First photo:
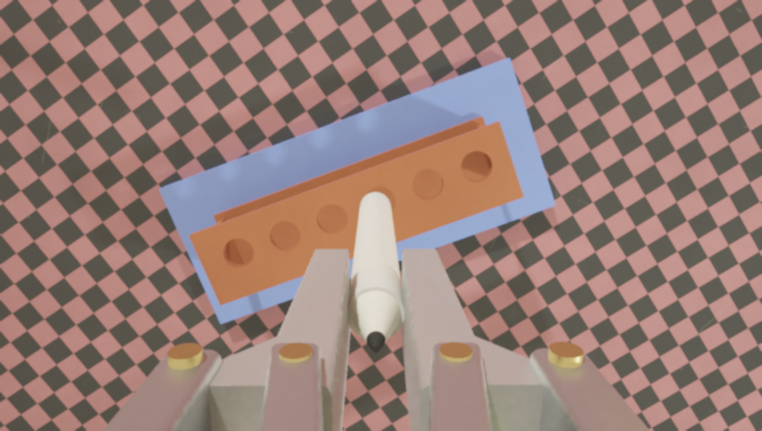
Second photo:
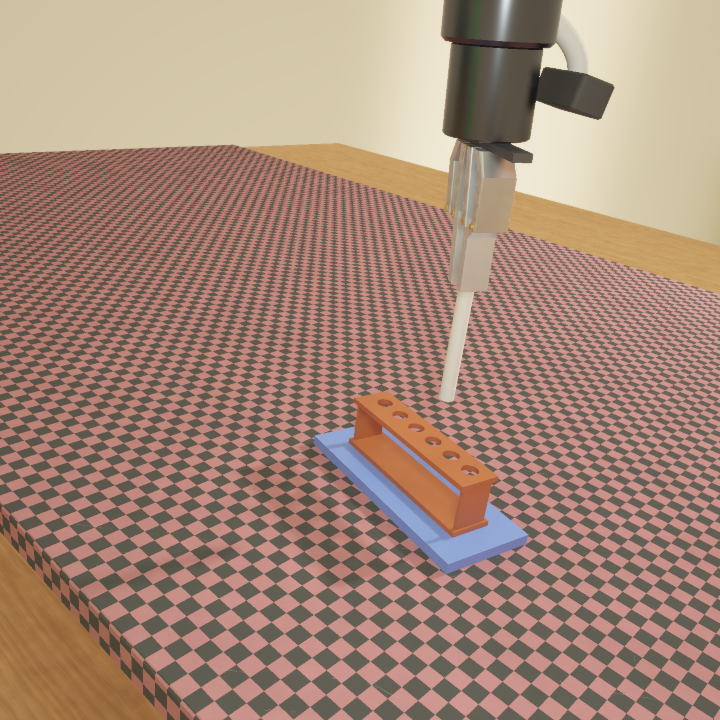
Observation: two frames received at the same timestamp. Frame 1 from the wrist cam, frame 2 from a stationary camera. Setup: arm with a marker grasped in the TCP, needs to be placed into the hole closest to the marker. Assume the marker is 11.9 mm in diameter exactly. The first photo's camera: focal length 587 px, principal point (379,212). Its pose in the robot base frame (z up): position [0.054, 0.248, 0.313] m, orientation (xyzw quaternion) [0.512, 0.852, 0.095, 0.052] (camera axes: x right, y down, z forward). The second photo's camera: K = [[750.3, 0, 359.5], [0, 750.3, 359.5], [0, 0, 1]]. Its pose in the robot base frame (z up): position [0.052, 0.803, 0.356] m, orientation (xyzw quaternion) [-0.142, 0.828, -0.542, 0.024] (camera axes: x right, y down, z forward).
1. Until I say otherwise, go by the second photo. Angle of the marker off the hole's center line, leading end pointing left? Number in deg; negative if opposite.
0.0

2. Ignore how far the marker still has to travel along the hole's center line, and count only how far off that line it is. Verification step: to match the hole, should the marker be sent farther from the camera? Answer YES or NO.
NO

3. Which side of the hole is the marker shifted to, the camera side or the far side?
The far side, 3.9 mm.

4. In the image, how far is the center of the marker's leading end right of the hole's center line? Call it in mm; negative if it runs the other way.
4.2
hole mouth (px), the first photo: (379,201)
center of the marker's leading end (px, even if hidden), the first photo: (375,206)
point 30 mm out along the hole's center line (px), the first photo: (380,216)
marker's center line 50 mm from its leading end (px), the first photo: (375,241)
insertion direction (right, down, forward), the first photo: [-0.01, -0.21, 0.98]
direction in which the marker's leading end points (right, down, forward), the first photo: [-0.01, -0.21, 0.98]
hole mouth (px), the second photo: (433,441)
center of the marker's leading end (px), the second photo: (446,399)
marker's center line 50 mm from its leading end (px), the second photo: (456,341)
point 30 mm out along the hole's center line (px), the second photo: (439,408)
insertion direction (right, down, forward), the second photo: [-0.11, 0.90, 0.41]
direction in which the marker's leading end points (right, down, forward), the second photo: [-0.11, 0.90, 0.41]
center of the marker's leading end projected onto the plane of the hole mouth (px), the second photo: (438,439)
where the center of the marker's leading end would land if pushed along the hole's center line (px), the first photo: (375,189)
